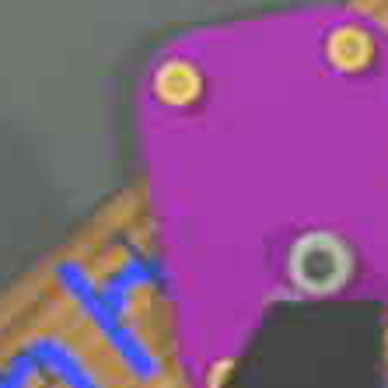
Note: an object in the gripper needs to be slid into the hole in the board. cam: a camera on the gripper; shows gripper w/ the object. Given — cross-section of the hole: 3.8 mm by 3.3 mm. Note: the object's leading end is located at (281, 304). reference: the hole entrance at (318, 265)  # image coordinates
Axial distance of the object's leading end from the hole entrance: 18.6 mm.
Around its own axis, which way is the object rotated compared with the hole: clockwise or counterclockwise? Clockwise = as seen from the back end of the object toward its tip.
clockwise
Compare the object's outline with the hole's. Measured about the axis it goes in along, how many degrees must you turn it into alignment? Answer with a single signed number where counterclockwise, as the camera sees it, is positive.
+11 degrees
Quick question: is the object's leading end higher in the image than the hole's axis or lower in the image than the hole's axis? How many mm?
lower, 1.9 mm
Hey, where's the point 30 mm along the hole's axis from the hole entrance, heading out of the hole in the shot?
(277, 297)
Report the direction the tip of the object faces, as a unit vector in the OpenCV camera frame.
[-0.30, 0.05, 0.95]
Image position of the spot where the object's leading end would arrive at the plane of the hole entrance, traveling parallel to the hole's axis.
(306, 283)
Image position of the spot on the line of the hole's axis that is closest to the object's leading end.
(295, 283)
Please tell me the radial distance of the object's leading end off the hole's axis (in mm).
2.3 mm
